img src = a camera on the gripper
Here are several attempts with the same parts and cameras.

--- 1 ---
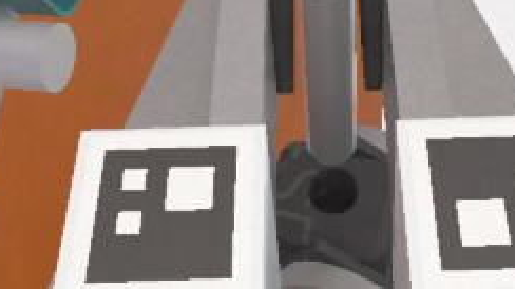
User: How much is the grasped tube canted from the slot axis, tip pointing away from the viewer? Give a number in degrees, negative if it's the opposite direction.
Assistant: 0
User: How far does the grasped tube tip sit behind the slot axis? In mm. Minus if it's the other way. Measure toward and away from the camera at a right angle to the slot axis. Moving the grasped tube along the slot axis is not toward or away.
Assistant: 0
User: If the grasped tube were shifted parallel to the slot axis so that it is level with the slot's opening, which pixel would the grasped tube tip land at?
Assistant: (333, 190)

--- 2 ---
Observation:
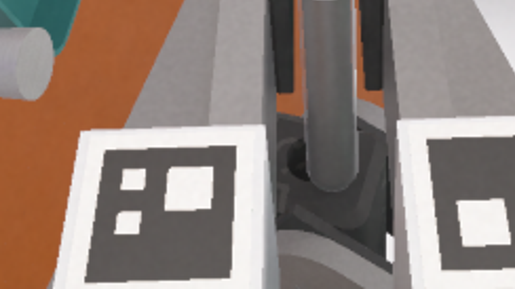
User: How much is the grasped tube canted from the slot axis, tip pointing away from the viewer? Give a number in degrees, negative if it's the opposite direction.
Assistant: 0
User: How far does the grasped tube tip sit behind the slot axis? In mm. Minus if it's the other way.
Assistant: -3
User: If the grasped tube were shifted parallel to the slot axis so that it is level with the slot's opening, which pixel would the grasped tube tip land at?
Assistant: (332, 172)

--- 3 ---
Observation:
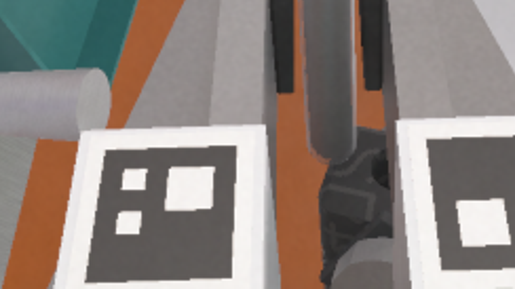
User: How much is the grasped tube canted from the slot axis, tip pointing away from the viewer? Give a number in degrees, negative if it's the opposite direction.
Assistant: 10
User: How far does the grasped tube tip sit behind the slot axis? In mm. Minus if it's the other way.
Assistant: 3
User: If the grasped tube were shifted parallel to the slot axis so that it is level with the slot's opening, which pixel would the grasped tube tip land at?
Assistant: (332, 154)

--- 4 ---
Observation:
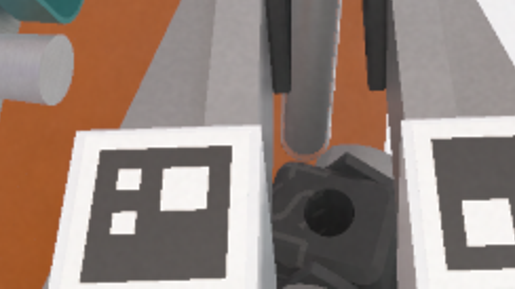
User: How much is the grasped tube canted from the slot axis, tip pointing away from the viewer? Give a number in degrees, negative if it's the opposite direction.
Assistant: 1
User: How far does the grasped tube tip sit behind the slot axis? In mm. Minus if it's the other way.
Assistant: 4
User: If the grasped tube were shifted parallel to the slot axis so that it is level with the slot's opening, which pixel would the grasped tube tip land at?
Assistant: (307, 190)

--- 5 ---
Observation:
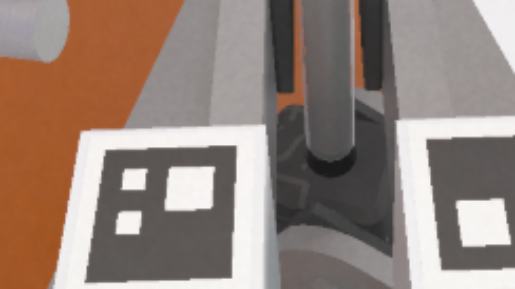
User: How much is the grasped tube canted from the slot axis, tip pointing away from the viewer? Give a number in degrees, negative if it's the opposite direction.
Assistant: 0
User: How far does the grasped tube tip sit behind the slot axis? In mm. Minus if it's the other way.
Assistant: 0
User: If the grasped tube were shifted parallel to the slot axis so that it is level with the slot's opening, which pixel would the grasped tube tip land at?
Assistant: (331, 154)

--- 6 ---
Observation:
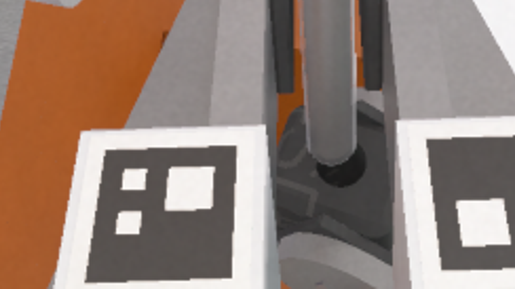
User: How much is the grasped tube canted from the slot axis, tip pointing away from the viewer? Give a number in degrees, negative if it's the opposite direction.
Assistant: -8
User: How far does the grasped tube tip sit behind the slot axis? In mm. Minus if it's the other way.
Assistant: 1
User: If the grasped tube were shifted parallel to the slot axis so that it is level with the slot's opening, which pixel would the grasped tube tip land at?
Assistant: (332, 157)

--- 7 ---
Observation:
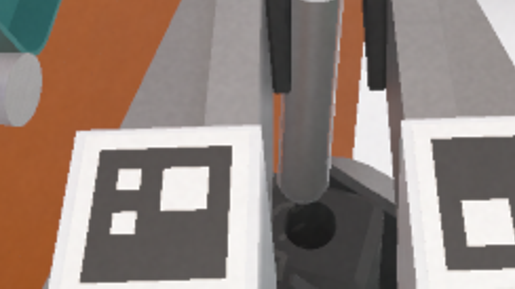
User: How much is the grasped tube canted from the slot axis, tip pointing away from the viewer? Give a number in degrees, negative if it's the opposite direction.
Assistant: -4
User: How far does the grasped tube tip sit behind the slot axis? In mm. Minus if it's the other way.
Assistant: 1
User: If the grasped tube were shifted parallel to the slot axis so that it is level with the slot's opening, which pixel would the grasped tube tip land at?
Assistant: (302, 221)

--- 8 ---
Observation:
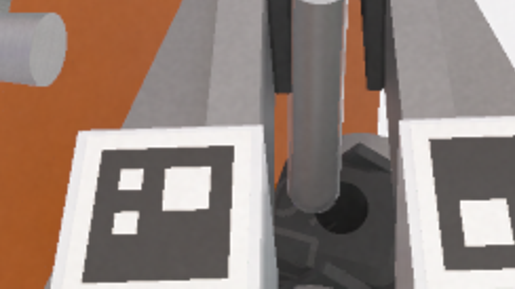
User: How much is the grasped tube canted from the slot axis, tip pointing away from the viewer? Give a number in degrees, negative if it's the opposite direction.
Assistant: -10
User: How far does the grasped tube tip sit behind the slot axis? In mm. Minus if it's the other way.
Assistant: 0
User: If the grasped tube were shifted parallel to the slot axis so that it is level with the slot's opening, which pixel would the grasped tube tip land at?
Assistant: (314, 205)
